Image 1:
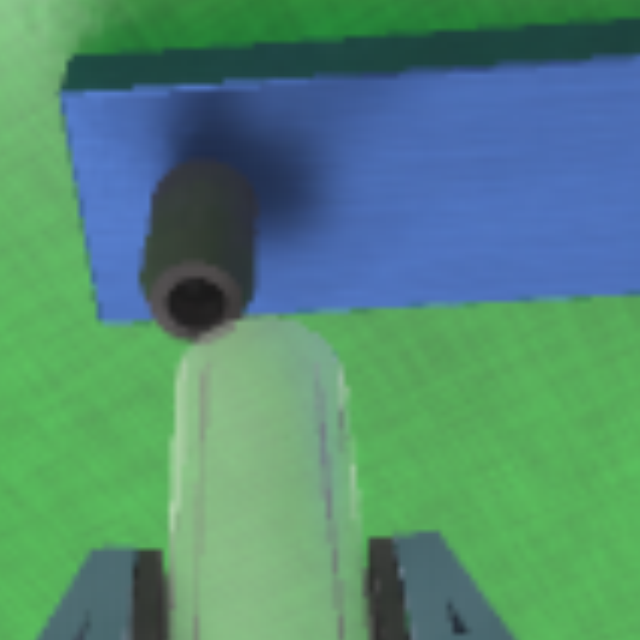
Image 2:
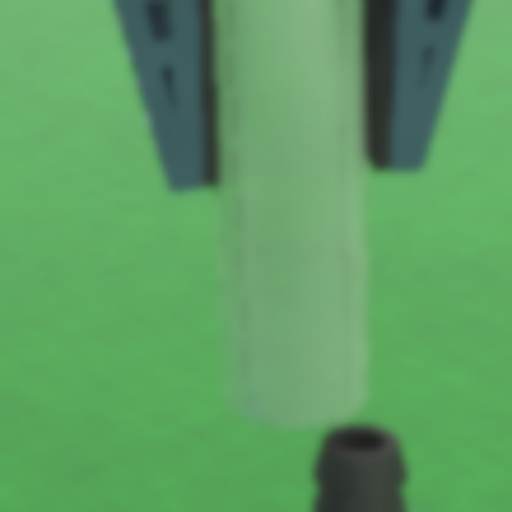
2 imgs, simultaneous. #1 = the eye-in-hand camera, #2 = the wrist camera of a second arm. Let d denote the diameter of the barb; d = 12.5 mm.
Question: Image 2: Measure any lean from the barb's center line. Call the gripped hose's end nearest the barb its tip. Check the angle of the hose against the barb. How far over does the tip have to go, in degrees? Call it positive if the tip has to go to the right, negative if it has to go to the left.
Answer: -2°

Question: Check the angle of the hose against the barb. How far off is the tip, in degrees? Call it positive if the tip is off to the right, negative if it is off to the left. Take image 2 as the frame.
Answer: +2°

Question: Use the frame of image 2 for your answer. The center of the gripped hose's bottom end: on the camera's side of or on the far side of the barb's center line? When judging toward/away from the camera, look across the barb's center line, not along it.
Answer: Far side

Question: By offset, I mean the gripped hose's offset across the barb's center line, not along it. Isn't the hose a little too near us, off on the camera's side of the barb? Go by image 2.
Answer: No

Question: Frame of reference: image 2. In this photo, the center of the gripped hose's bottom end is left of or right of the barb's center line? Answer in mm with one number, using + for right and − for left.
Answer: -8.1

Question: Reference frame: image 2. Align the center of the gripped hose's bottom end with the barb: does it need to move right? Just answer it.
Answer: Yes
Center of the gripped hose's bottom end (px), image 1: (260,386)
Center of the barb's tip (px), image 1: (196,304)
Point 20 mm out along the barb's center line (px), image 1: (185,420)
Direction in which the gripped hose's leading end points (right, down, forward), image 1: [-0.02, -0.66, 0.75]
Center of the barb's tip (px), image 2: (361,440)
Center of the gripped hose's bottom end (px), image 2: (297,397)
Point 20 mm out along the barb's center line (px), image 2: (364,289)
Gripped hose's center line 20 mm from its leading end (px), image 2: (292,247)
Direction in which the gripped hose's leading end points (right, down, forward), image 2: [0.00, 0.82, 0.58]
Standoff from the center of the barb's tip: 2.1 mm
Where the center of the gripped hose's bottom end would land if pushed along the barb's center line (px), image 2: (297,412)
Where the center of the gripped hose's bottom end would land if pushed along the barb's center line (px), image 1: (260,375)
